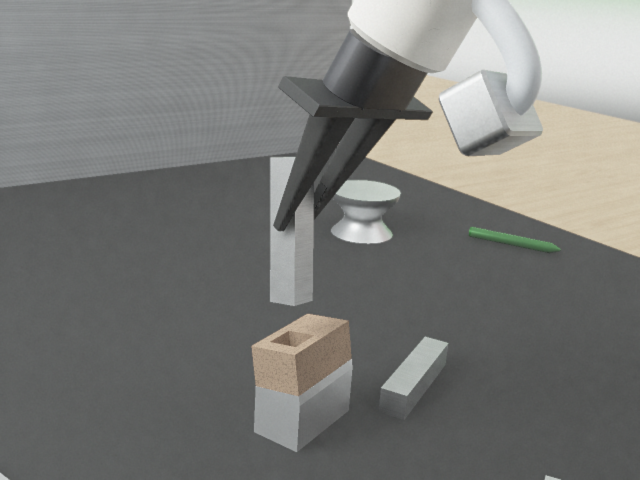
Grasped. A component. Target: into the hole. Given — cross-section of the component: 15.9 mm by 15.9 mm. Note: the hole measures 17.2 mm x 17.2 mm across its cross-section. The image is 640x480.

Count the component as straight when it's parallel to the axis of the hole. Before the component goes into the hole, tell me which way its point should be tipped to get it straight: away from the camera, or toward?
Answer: Away
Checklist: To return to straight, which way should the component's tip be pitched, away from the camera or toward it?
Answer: The tip should be pitched 6° away from the camera.
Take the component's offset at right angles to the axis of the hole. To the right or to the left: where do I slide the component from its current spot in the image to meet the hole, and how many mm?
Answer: To the left, 1.5 mm
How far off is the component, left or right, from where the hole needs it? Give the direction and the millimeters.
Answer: 1.5 mm right
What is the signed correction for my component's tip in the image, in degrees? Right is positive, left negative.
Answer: 6°
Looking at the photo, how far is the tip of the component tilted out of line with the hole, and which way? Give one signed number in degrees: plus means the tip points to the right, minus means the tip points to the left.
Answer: -6°
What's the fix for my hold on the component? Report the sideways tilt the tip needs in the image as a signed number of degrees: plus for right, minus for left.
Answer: 6°
